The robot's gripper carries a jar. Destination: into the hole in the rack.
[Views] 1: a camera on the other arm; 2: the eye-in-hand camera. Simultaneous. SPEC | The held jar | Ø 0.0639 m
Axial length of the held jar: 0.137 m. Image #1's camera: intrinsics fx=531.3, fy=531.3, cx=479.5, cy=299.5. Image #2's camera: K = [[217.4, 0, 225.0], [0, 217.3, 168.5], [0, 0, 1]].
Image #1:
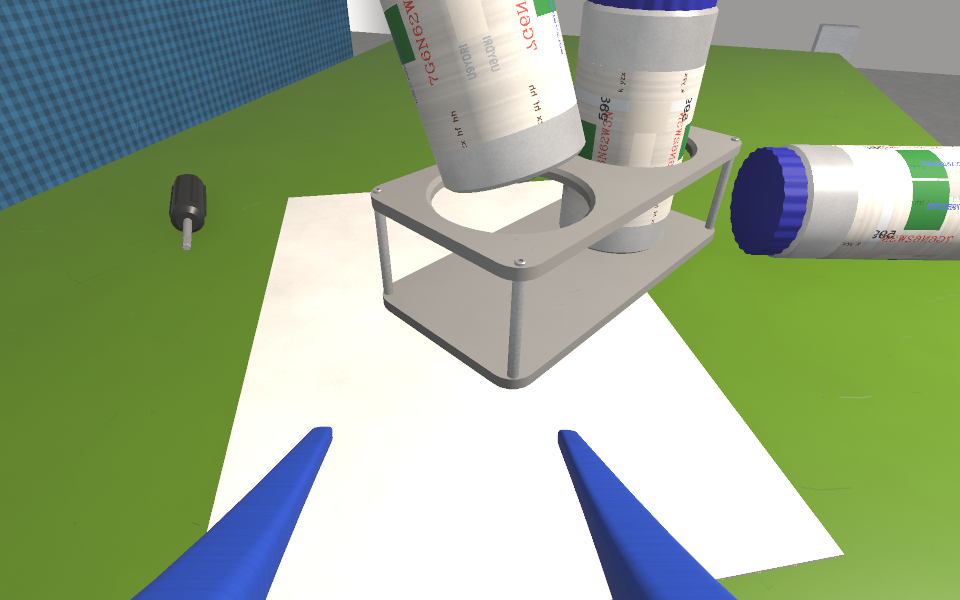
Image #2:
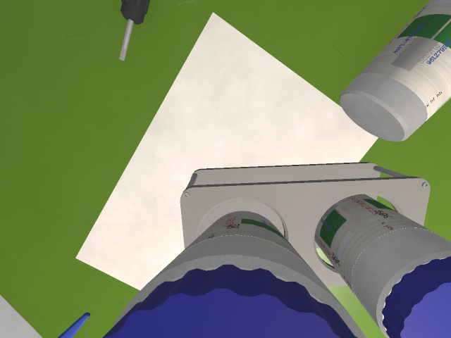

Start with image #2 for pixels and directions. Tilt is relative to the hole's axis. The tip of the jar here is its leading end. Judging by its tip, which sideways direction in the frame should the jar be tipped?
Left

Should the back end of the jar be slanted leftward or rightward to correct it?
It should be slanted rightward.

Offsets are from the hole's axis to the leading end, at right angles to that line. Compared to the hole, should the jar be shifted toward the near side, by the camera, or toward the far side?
Toward the near side, 1.7 mm.

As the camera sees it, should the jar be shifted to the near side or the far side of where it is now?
the near side

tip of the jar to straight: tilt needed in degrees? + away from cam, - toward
-21°

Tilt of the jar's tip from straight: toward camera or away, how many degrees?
Away, 21°

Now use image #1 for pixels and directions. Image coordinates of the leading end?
[514, 166]

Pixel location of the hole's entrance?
[510, 192]

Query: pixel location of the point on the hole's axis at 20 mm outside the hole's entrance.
[512, 149]

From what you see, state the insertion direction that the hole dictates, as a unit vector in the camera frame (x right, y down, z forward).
[-0.01, 0.81, 0.59]

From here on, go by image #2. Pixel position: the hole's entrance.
[242, 241]

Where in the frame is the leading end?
[243, 252]

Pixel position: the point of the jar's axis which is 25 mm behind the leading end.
[242, 262]

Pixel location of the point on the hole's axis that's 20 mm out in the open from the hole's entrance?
[244, 256]

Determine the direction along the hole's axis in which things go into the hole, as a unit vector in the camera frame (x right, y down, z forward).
[-0.01, -0.24, 0.97]

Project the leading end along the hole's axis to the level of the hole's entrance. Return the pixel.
[241, 243]

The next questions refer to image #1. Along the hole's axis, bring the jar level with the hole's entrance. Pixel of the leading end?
[512, 193]
